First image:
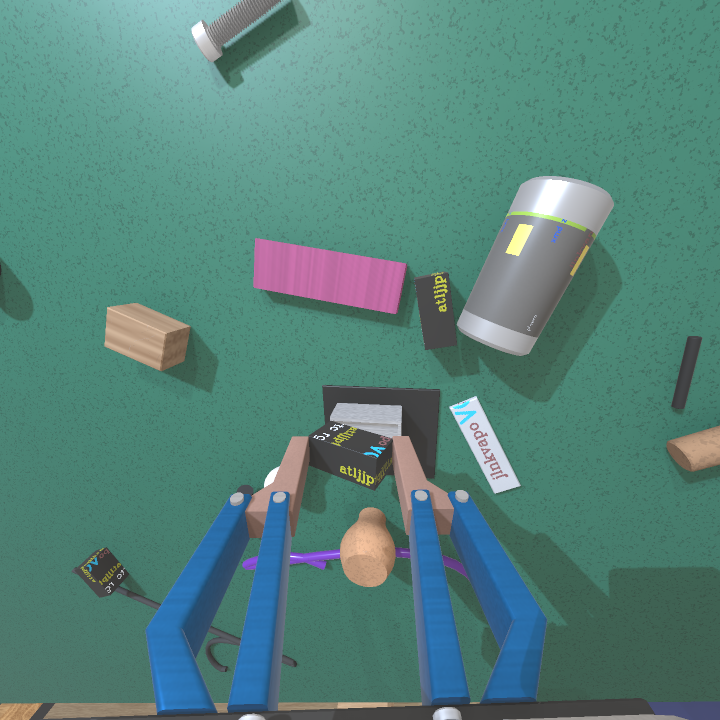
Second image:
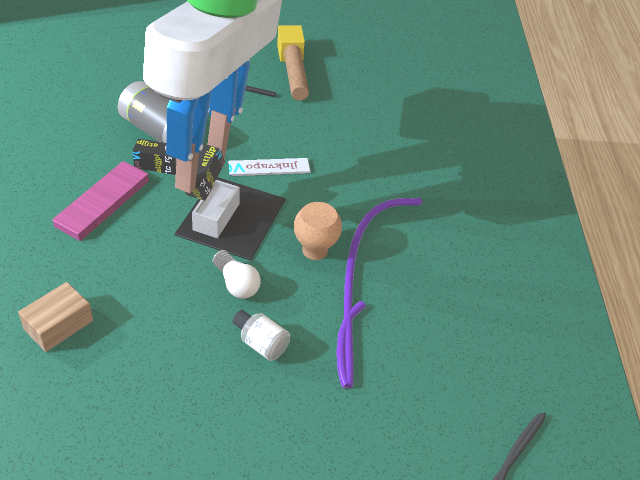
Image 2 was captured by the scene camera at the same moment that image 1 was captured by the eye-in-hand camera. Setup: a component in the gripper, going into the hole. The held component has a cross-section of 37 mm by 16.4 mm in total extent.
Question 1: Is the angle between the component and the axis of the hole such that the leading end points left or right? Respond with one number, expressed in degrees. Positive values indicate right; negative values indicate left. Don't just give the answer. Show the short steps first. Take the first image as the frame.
Leading end at (360,443)
20 mm back along its center line: (339,462)
If it were straight, that would be at (353,468)
The difference has a component of 14.7 px left
At about 2.15 px/mm, that's 14.7 / 2.15 = 6.8 mm
Its back end leans asin(6.8 / 20) = 20° that way, so its leading end points right
Answer: 20
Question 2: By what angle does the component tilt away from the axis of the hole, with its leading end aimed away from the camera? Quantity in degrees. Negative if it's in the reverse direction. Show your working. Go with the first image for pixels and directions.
Leading end at (360,443)
20 mm back along its center line: (339,462)
If it were straight, that would be at (353,468)
The difference has a component of 0.7 px closer to the camera
At about 1.76 px/mm, that's 0.7 / 1.76 = 0.4 mm
Its back end leans asin(0.4 / 20) = 1° that way, so its leading end points farther from the camera
Answer: 1
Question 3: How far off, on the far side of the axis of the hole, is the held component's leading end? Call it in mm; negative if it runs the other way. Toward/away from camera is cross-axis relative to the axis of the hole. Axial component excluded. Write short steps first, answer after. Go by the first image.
The first image: leading end at (360,443), hole at (365,435)
The second image: leading end at (206,178), hole at (216,199)
Let g be the gap along the axis, d the offset away from the first image's camera, and s the offset to the right in the first image
s ≈ -1.8 mm
In the first image it looks 4.5 mm out along the axis: 0.56 g + 0.83 d + 0.01 s = 4.5
In the second image it looks 16.7 mm out along the axis: 0.71 g - 0.45 d + 0.54 s = 16.7
Solving: g = 19.9 mm, d = -8.0 mm
Answer: -8.0
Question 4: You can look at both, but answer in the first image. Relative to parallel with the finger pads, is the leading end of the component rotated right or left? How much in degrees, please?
30° right
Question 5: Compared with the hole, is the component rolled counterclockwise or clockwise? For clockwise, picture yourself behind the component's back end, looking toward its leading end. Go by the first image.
Clockwise
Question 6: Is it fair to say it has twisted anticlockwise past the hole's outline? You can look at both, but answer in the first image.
No
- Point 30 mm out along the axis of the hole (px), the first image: (357,468)
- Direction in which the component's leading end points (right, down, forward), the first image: [0.47, -0.19, 0.86]
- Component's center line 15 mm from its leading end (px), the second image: (201,168)
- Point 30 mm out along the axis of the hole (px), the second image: (215,171)
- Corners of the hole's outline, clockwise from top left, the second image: (216,181), (236,187), (215,218), (195,212)
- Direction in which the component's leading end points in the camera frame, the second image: [0.13, 0.45, 0.88]
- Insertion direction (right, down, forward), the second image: [-0.08, 0.68, 0.73]
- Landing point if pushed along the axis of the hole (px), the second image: (206,196)
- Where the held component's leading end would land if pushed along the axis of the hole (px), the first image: (365,423)
